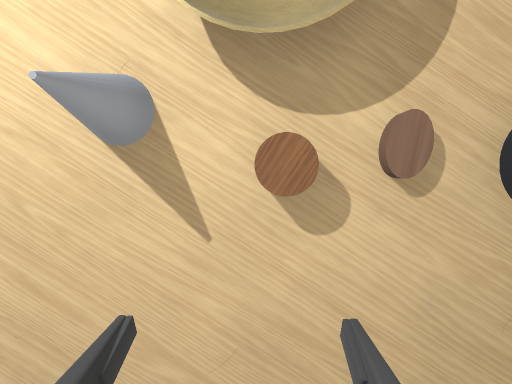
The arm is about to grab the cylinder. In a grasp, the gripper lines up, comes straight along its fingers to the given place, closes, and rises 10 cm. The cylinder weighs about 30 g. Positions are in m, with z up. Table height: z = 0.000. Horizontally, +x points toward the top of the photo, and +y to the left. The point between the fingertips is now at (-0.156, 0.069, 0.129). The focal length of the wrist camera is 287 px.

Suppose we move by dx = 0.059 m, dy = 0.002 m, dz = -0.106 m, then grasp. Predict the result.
A finger hits the cylinder on the way in.

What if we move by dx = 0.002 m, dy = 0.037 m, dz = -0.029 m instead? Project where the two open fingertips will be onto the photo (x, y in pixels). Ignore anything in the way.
(87, 287) and (248, 289)

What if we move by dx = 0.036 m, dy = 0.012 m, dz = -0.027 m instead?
(133, 221) and (301, 222)

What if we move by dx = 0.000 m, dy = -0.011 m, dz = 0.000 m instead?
(162, 324) and (368, 327)

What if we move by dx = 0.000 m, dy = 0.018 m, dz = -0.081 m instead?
(162, 259) and (282, 260)

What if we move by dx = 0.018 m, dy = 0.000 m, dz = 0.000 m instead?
(134, 279) and (342, 282)

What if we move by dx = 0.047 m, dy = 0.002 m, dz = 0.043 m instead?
(38, 229) and (386, 231)

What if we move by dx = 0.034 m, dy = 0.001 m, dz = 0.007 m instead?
(120, 244) and (346, 246)
